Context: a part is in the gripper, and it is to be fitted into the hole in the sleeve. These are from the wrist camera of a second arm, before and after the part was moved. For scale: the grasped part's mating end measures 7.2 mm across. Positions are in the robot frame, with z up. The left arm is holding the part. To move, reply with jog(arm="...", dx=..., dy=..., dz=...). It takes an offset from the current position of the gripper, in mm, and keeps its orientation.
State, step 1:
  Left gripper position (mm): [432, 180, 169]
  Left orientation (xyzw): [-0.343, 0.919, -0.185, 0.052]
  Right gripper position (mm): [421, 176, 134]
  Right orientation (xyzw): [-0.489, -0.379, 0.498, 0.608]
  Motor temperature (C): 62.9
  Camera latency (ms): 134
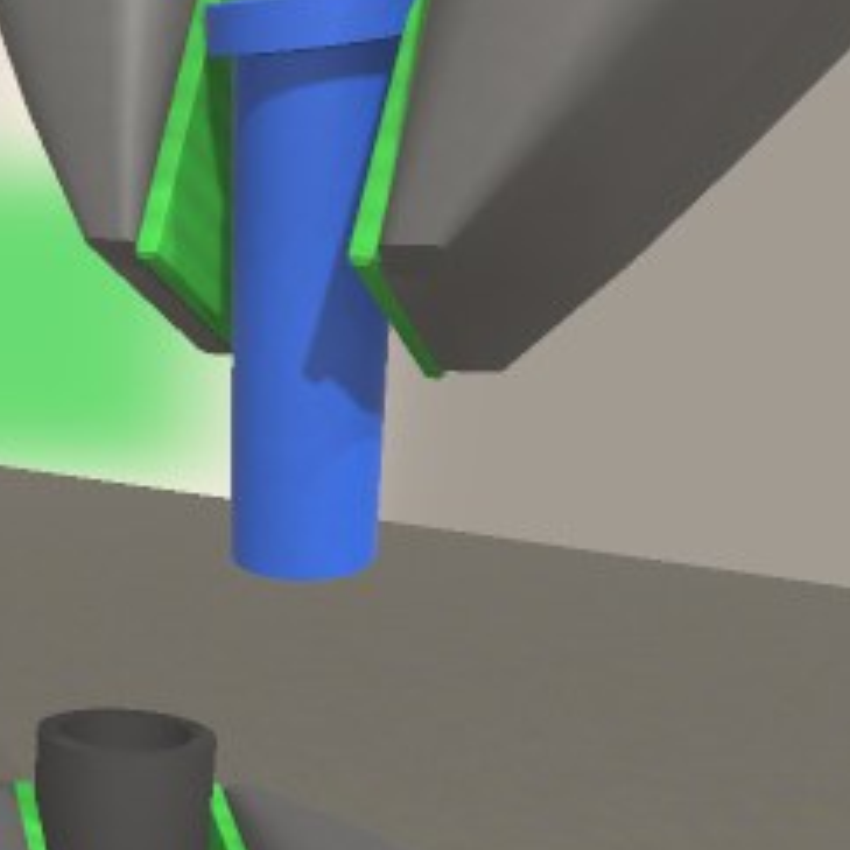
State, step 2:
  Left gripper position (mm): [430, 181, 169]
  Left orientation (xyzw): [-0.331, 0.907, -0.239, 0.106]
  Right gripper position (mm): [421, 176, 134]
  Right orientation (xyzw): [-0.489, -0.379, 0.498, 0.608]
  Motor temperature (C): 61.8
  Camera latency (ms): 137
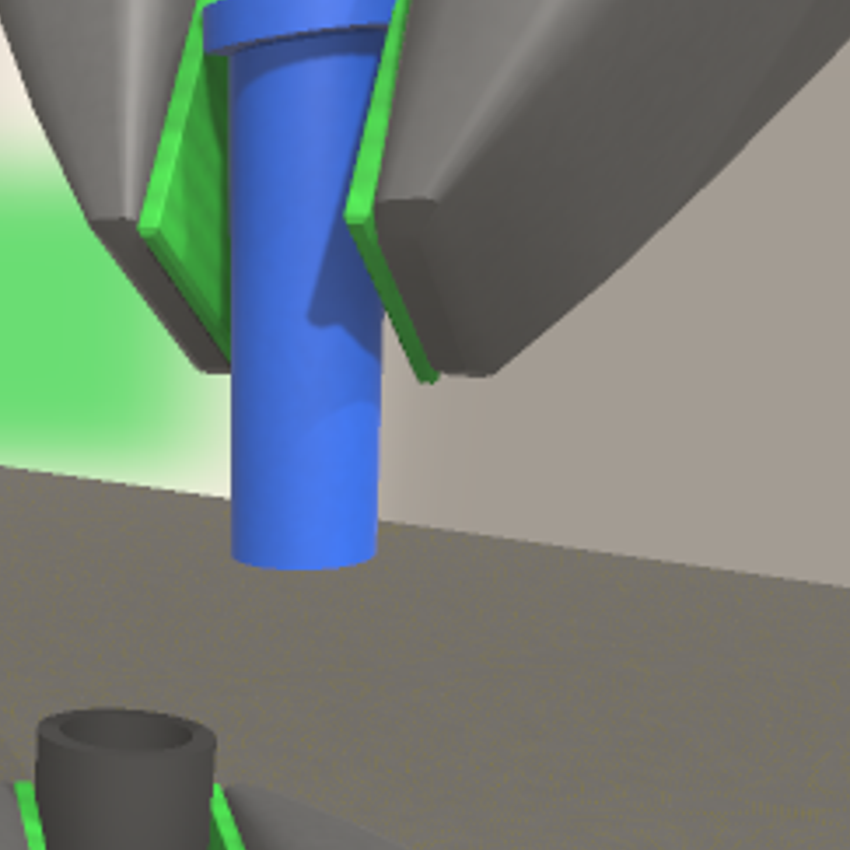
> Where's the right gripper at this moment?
[421, 176, 134]
